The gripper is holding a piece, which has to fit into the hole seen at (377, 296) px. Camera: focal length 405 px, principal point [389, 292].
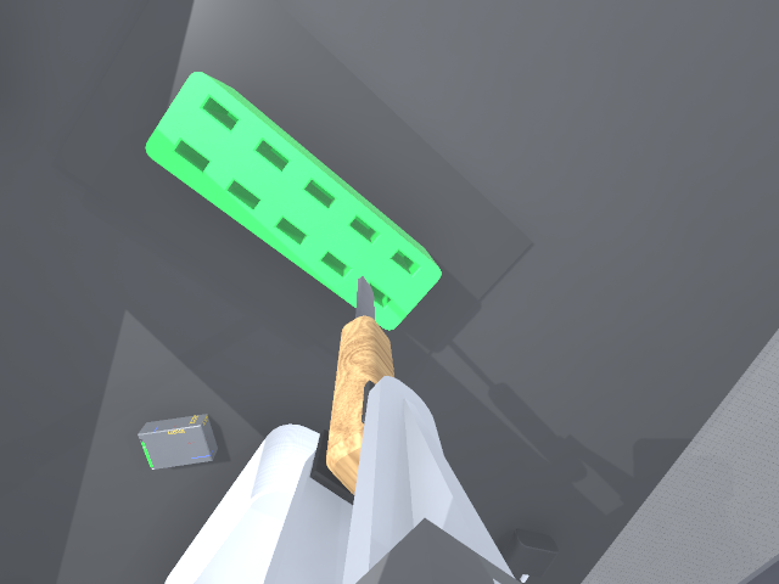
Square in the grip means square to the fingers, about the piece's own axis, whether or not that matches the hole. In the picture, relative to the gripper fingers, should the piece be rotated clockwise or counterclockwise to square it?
It should be rotated counterclockwise.

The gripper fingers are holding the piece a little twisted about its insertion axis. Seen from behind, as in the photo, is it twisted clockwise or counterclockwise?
Clockwise

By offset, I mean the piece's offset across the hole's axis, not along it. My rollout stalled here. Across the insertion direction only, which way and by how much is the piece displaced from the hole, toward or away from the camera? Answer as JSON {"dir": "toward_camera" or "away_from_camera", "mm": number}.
{"dir": "toward_camera", "mm": 10.8}

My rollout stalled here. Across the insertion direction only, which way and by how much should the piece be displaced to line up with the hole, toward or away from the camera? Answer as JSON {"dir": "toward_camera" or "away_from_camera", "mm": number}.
{"dir": "away_from_camera", "mm": 10.8}

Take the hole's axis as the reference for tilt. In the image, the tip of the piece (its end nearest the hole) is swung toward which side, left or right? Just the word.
right

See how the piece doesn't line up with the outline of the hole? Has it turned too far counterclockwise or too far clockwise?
clockwise

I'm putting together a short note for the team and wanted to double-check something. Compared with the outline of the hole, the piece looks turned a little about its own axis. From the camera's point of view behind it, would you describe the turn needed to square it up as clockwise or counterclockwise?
Counterclockwise

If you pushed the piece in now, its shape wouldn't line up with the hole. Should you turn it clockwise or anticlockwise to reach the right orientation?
Turn it anticlockwise.

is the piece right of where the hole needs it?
no
